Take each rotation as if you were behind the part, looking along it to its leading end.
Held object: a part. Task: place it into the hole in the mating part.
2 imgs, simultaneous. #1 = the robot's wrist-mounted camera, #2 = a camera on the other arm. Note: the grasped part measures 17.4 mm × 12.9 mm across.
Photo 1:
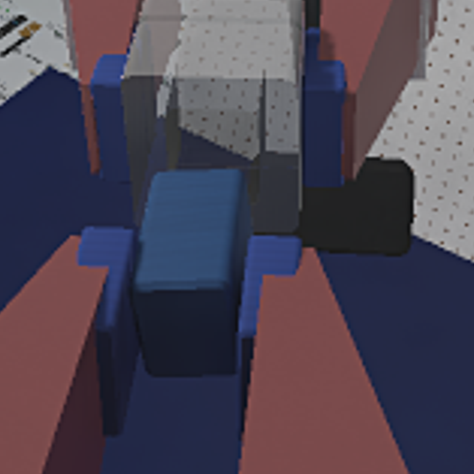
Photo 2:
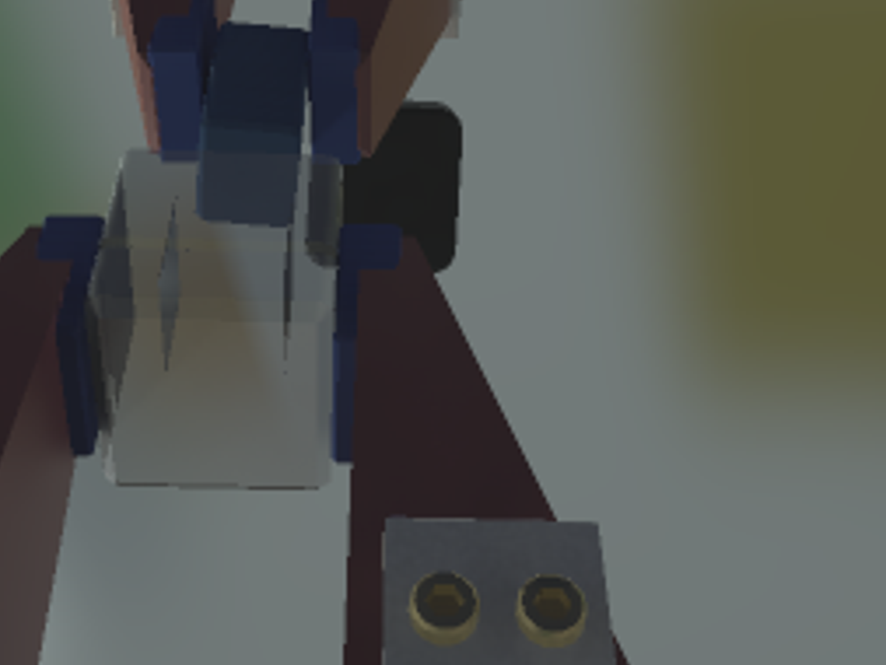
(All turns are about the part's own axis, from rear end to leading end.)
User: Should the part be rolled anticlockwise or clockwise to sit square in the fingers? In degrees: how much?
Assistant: 6.6° clockwise

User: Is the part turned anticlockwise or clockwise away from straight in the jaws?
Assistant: anticlockwise

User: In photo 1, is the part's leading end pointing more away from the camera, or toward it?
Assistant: away
